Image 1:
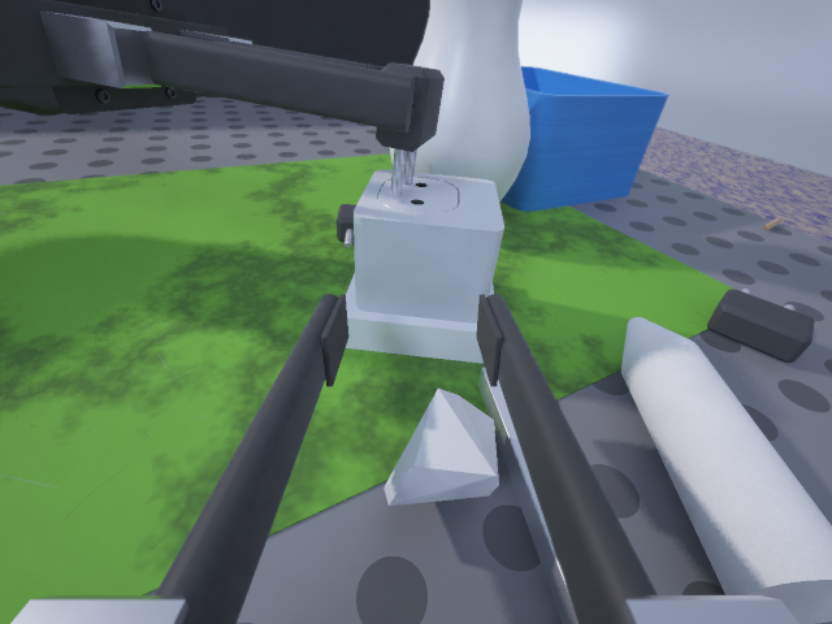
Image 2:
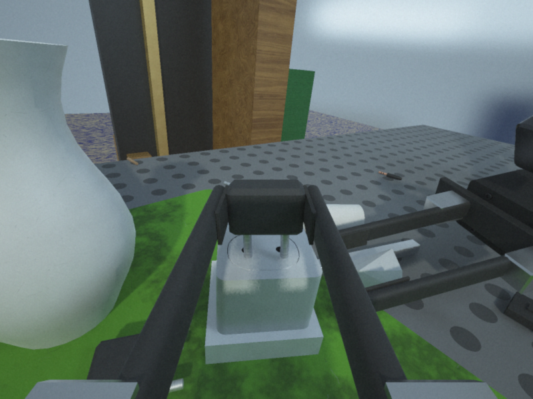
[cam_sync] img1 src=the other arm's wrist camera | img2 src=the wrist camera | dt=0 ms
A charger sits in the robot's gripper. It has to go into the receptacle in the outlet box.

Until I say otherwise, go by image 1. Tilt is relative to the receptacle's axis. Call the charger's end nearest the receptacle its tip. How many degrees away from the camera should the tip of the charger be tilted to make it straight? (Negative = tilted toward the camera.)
4°
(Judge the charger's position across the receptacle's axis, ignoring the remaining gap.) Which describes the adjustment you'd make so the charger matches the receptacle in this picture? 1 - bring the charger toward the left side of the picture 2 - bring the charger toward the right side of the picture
2
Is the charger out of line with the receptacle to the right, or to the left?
left
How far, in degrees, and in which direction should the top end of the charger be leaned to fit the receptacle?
4° to the left
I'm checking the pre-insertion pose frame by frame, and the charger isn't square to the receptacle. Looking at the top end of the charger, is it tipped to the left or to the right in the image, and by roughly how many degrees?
To the right, about 4°
